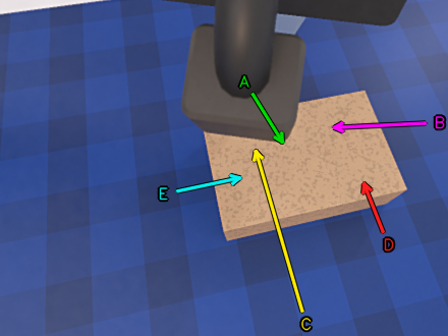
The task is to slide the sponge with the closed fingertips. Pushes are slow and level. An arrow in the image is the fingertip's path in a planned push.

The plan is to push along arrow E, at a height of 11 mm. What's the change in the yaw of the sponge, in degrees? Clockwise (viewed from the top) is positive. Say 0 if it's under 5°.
0
